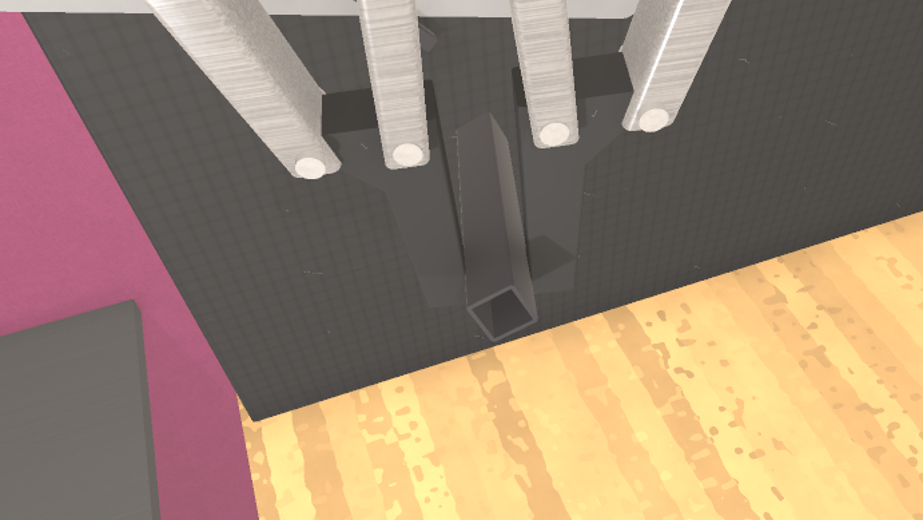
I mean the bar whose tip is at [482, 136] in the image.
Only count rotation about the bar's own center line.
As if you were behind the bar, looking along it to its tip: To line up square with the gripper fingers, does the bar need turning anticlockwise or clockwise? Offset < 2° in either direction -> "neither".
clockwise
